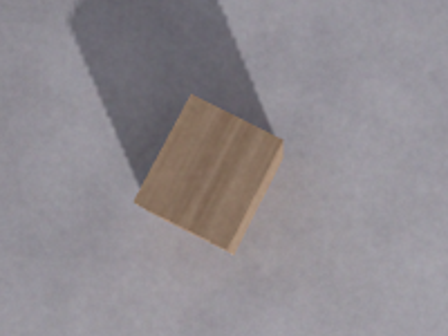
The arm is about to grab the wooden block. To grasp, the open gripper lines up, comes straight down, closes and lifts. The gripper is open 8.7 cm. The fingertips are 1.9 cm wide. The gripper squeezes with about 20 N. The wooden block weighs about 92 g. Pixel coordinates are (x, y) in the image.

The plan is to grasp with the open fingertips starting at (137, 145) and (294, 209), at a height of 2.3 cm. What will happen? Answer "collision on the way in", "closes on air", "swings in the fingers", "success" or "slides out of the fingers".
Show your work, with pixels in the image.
Way in: clear.
The fingers overlap it by 3.0 cm from their tips.
Width at the pads: 5.1 cm
Once gripped, the pads press on it about 5° from head-on.
Weight: about 92 g
Center of mass: (213, 178), 0.2 cm horizontally from the middle of where it's gripped
The pads can hold that.
Answer: success
